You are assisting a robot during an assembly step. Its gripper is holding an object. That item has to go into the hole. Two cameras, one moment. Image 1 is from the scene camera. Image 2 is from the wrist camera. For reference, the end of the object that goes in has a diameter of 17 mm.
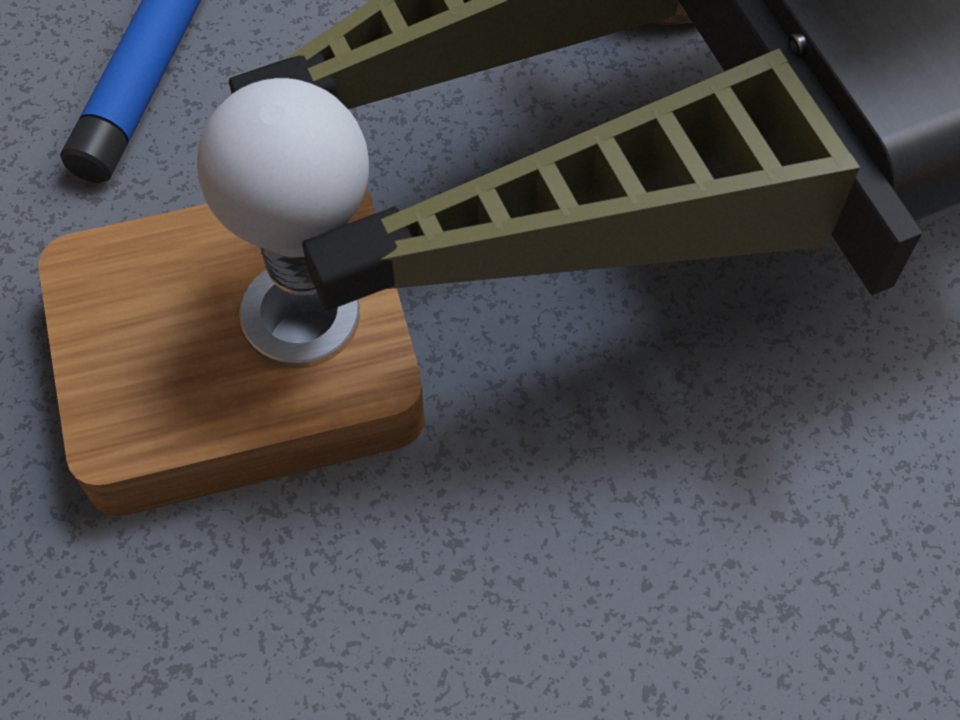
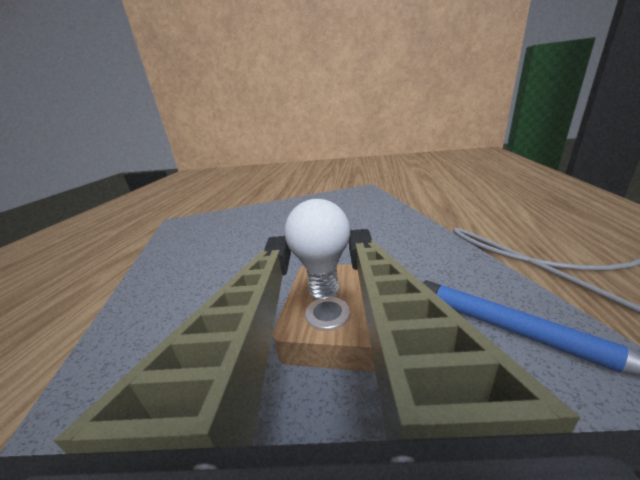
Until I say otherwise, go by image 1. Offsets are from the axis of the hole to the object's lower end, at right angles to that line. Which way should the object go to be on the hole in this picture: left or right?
left

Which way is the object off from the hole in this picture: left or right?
right
